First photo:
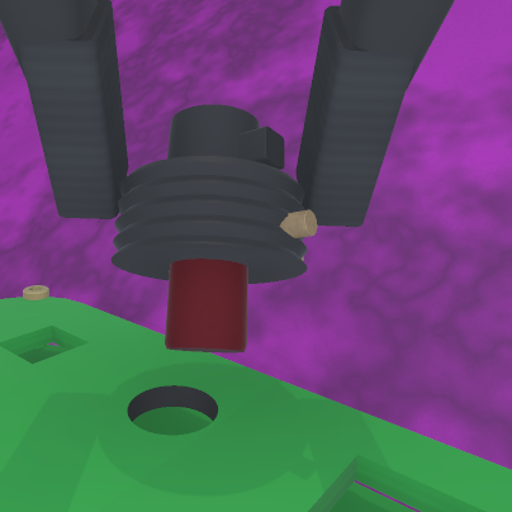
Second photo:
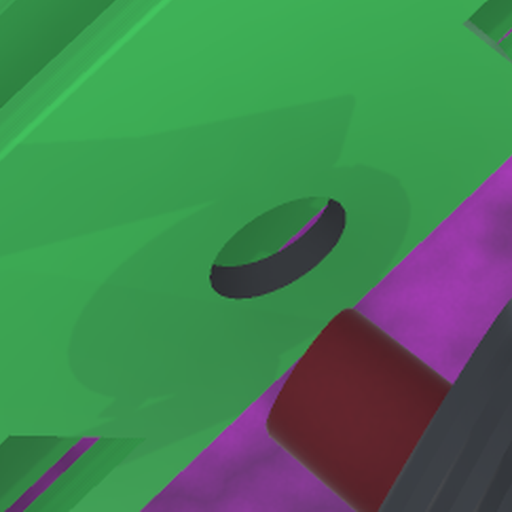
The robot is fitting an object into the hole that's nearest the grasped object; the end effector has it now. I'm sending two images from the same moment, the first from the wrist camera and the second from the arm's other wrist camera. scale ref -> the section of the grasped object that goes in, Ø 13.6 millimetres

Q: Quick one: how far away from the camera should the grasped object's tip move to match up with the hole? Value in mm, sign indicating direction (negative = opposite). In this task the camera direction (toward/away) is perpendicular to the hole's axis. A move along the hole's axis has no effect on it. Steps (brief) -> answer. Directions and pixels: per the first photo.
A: The first photo: tip at (205, 350), hole at (173, 408)
The second photo: tip at (310, 367), hole at (280, 248)
Let g be the gap along the axis, d the offset away from the first photo's camera, and s the offset to the right in the first photo
s ≈ 5.1 mm
In the first photo it looks 8.9 mm out along the axis: 0.86 g + 0.51 d - 0.02 s = 8.9
In the second photo it looks -2.1 mm across the axis (right is positive): 0.93 d - 0.37 s = -2.1
Solving: g = 10.6 mm, d = -0.2 mm
So: +0.2
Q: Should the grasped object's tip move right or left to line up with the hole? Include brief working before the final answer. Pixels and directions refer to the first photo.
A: Tip at (205, 350), hole at (173, 408)
Gap along the axis ≈ 10.6 mm
Pushed straight in, it lands at (203, 409)
Its miss has a component of 30.5 px right
Scale that way ≈ 5.95 px/mm
Offset = 30.5 / 5.95 = 5.1 mm
So: Left
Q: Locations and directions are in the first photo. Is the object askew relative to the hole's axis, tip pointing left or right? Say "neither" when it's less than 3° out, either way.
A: neither
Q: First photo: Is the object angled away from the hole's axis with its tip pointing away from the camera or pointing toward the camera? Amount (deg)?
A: 28° toward
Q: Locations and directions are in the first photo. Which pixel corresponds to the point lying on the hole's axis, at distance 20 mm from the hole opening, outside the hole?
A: (175, 294)
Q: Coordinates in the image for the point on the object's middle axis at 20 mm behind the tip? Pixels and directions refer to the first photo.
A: (210, 233)
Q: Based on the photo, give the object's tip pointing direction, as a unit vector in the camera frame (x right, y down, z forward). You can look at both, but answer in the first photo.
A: [-0.04, 0.95, -0.29]
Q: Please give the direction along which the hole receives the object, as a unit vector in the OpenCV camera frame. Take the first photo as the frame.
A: [-0.03, 0.98, 0.19]
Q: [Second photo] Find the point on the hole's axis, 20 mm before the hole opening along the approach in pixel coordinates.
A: (361, 426)
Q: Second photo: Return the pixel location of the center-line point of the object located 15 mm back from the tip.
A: (430, 466)
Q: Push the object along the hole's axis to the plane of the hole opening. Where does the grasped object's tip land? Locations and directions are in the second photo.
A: (272, 279)
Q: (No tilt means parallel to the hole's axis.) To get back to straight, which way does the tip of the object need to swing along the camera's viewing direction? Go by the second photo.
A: Away from the camera
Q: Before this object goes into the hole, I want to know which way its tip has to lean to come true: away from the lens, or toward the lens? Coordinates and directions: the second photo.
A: Away from the lens
